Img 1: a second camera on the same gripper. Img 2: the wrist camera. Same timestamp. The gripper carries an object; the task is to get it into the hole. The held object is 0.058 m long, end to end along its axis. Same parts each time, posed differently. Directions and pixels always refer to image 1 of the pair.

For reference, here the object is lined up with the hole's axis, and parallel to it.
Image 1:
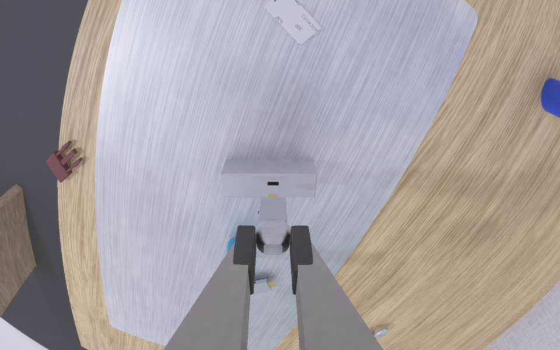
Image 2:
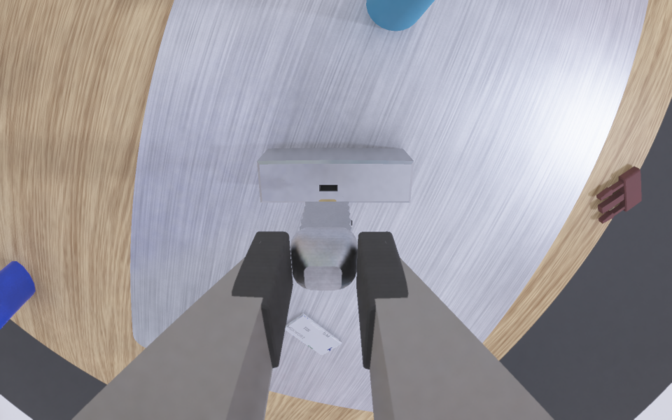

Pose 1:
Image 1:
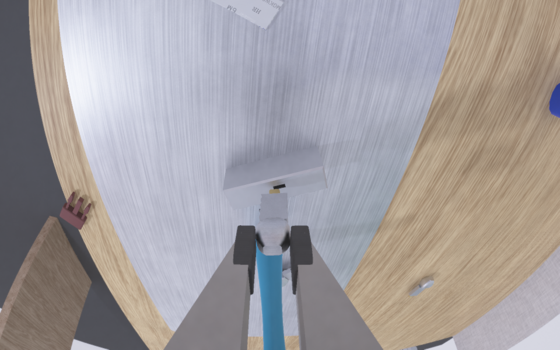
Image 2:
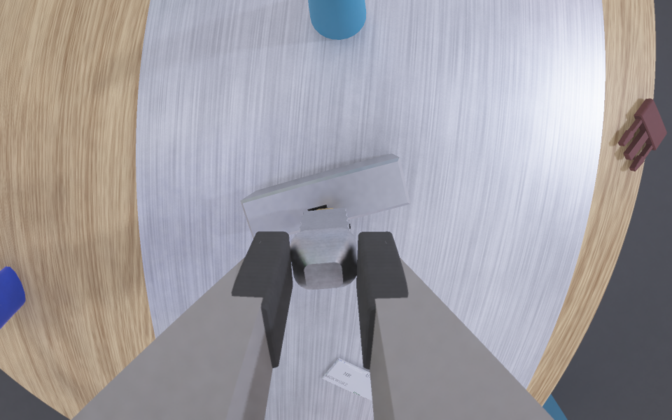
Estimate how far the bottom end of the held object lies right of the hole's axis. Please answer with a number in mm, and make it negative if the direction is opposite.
-4

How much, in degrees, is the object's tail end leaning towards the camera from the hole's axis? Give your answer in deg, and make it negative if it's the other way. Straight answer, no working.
+5

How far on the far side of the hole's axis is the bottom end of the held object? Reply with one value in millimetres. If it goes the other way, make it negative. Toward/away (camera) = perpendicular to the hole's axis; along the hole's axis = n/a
+1

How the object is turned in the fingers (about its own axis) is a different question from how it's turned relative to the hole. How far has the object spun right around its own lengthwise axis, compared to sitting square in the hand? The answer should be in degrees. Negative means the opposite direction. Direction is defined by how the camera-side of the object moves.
-5

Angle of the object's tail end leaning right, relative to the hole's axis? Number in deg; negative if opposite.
-4
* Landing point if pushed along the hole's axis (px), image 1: [274, 187]
